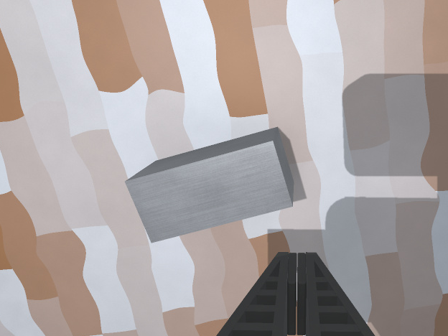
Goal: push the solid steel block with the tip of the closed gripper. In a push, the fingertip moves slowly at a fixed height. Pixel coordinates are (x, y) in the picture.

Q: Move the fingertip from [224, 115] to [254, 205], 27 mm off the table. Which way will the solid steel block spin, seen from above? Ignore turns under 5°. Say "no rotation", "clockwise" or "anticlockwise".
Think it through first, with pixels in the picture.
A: In the picture, it goes mostly down.
The center of mass is at [218, 181].
The push's line passes right of the center of mass.
Pushing down, right of the center of mass, turns it clockwise.
Answer: clockwise
